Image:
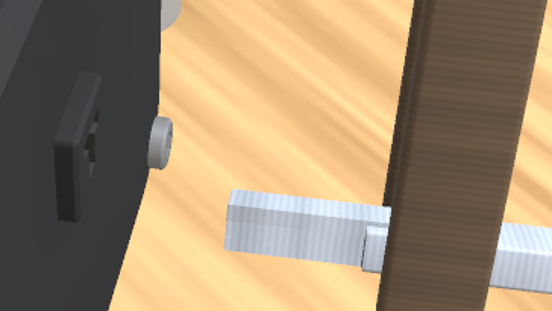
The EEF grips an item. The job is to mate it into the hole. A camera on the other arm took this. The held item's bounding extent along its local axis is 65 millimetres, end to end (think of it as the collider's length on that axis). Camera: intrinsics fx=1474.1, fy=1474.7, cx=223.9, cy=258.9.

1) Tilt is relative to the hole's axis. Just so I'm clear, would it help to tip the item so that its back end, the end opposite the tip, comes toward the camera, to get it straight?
Yes

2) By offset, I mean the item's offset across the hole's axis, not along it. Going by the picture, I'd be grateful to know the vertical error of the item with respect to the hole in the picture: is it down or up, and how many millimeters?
Down, 4.6 mm

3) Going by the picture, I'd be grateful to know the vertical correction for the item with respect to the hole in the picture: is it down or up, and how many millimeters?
Up, 4.6 mm

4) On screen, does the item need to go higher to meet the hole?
Yes

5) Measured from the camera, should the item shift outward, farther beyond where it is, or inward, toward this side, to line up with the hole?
Inward

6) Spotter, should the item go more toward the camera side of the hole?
Yes

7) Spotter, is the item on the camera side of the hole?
No

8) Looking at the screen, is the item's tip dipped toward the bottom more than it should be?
Yes

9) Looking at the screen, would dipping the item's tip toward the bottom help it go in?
No
